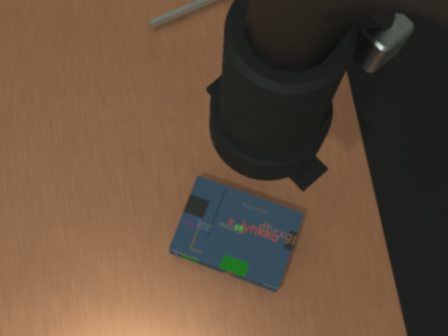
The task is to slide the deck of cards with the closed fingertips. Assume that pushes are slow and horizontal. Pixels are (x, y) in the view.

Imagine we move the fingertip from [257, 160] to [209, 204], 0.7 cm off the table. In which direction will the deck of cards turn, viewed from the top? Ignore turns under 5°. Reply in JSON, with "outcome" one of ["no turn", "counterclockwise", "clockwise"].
{"outcome": "counterclockwise"}
